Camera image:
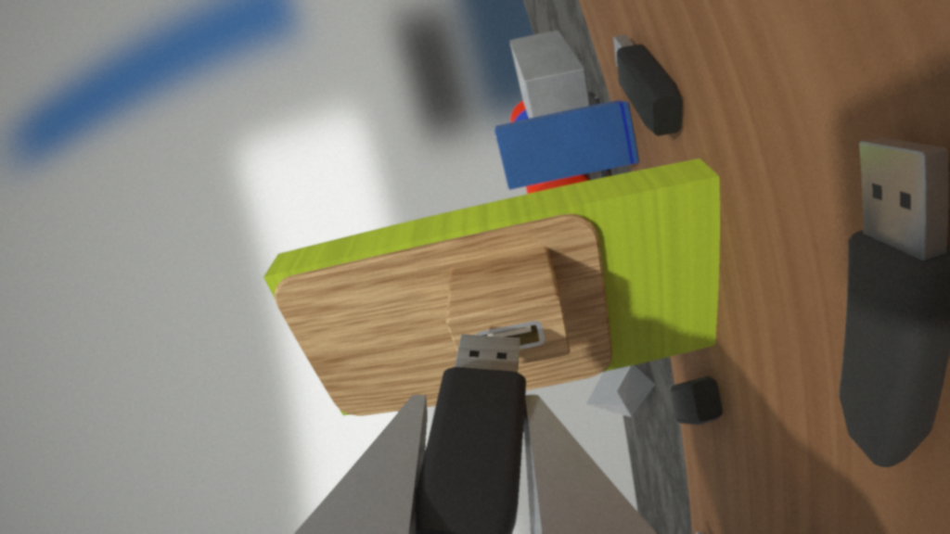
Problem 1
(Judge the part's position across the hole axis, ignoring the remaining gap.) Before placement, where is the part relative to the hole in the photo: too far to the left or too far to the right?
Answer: It's too far to the left.
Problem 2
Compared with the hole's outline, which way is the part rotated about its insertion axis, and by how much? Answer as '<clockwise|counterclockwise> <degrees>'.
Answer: clockwise 14
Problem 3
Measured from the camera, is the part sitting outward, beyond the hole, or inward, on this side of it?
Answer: Inward
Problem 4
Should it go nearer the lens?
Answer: No
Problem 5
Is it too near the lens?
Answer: Yes
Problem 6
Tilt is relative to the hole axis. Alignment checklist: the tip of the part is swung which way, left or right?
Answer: right
